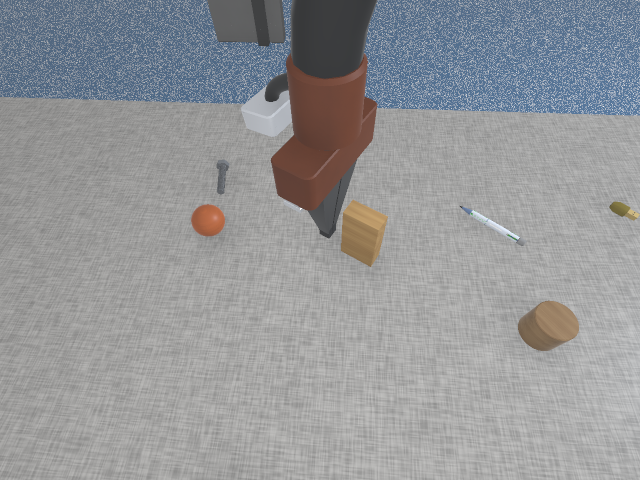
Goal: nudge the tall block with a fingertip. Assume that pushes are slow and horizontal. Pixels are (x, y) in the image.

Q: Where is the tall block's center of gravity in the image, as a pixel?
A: (362, 235)
